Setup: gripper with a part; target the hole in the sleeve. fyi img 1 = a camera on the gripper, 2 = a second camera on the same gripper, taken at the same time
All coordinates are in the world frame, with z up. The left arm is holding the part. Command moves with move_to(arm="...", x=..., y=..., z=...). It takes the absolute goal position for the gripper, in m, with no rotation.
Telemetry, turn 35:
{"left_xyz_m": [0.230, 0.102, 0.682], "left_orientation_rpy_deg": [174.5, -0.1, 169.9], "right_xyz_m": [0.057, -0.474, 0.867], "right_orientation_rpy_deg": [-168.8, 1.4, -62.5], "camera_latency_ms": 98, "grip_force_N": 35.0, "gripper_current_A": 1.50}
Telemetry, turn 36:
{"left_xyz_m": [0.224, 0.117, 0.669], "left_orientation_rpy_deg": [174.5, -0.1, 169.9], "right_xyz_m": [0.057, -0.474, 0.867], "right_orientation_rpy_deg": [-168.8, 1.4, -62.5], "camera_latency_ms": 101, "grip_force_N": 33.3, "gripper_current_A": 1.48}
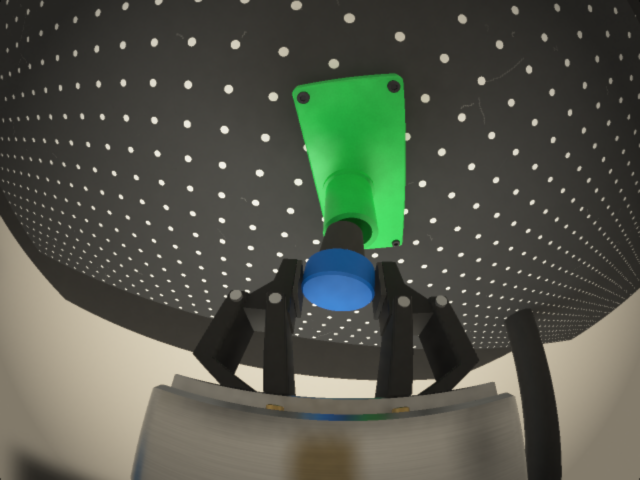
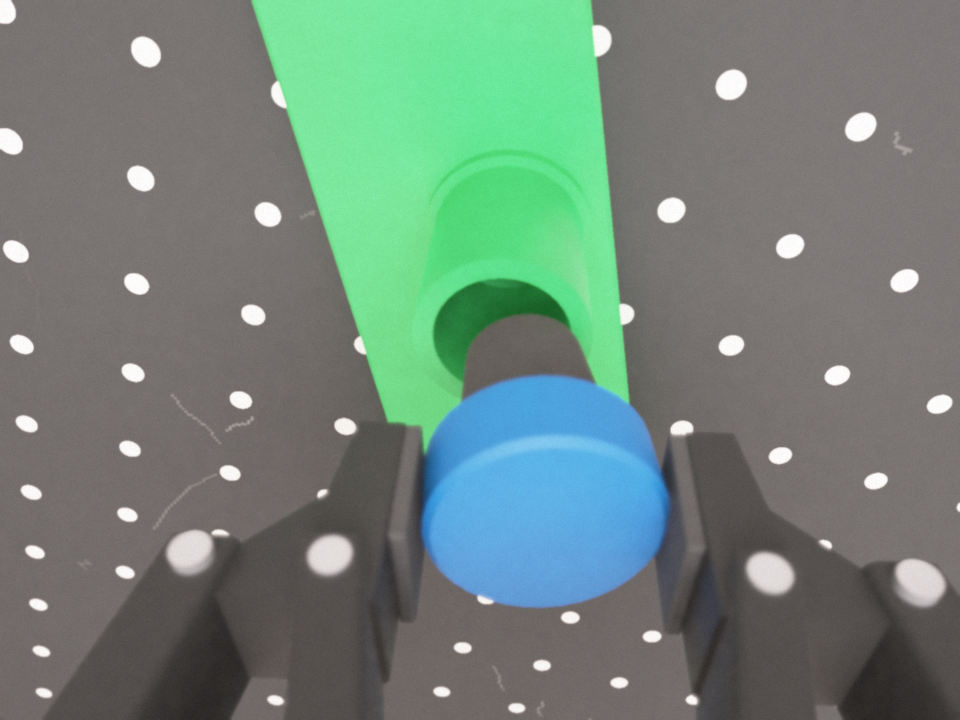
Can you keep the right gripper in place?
move_to(arm="right", x=0.057, y=-0.474, z=0.867)
